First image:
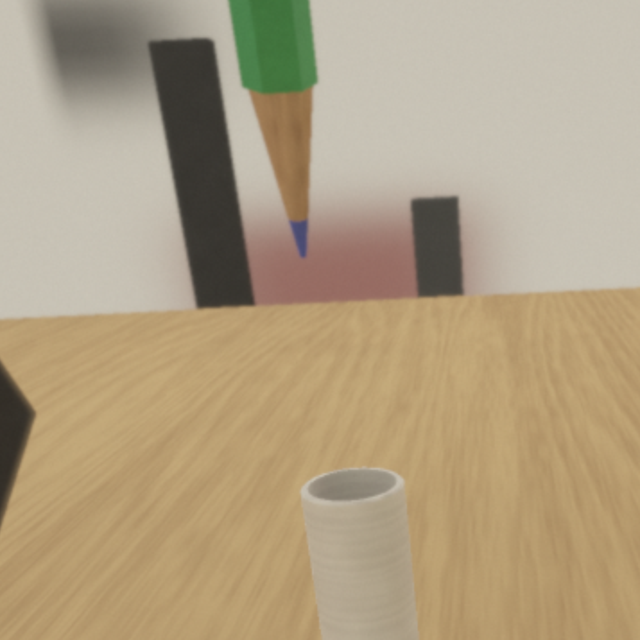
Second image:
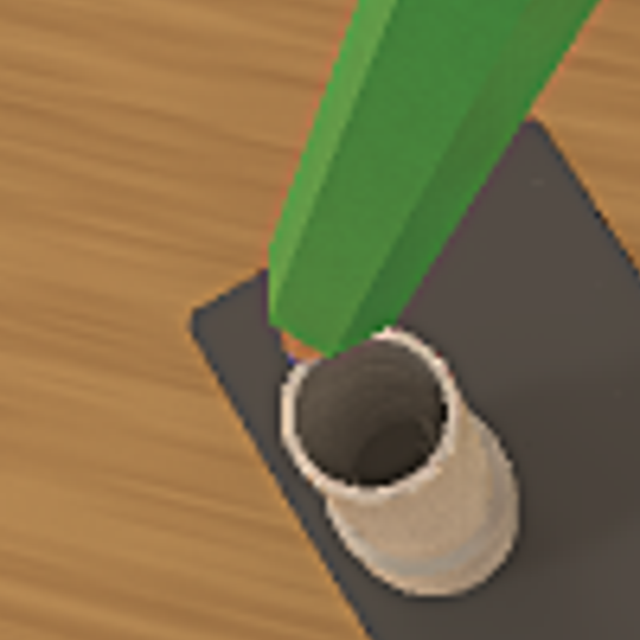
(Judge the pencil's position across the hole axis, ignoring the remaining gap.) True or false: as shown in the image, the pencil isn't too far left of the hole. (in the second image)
False
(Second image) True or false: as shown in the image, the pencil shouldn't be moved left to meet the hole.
True
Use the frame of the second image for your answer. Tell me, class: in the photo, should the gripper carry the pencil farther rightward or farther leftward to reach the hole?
It should carry it farther rightward.
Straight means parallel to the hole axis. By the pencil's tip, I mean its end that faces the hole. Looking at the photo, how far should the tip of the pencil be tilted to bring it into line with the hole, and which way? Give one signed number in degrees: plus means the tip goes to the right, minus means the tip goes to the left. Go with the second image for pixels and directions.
15°
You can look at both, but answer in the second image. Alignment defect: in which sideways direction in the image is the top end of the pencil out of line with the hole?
Right
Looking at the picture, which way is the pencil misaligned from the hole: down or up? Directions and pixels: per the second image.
Down
